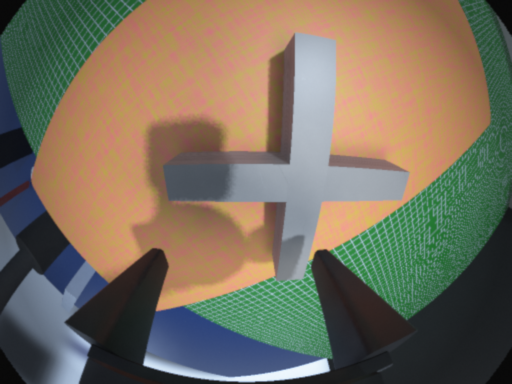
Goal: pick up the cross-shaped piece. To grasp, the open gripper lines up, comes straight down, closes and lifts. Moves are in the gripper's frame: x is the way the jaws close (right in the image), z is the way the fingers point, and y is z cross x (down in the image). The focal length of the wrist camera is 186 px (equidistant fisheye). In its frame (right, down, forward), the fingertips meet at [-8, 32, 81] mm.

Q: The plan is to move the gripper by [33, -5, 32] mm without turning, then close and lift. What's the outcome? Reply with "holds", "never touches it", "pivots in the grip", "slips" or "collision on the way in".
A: holds

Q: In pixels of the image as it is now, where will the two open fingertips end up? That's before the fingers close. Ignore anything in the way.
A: [236, 217] and [347, 214]

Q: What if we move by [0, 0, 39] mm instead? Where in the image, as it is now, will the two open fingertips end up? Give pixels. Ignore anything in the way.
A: [186, 216] and [296, 216]
